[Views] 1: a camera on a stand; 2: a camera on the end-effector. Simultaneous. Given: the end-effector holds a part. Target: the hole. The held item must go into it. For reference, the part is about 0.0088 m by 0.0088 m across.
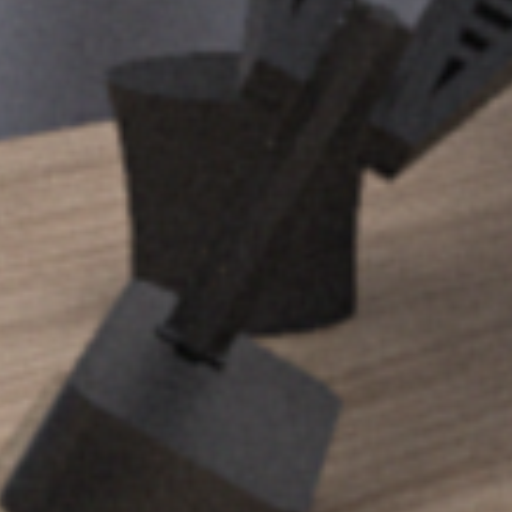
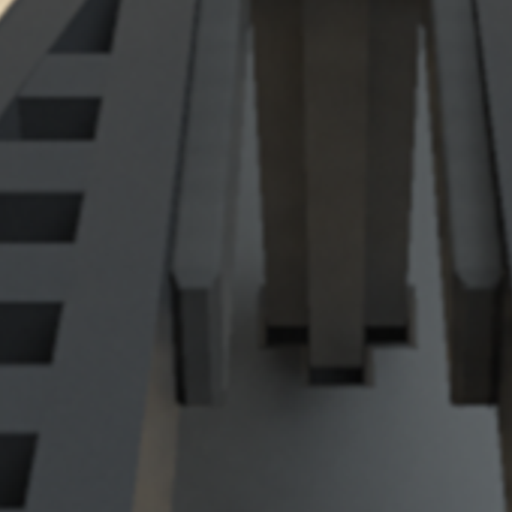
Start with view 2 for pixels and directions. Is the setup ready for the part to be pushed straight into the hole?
Yes. It's lined up and straight, so push it straight in.
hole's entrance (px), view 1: (188, 349)
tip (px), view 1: (194, 340)
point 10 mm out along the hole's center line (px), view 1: (227, 283)
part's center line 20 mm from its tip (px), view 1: (273, 207)
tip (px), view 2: (336, 304)
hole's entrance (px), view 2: (337, 315)
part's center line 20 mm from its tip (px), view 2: (335, 130)
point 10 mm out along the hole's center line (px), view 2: (336, 235)
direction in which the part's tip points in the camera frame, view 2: [0.02, 0.65, 0.76]
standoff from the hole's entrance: 1 mm
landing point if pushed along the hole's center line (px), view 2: (336, 314)
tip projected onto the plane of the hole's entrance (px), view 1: (189, 349)
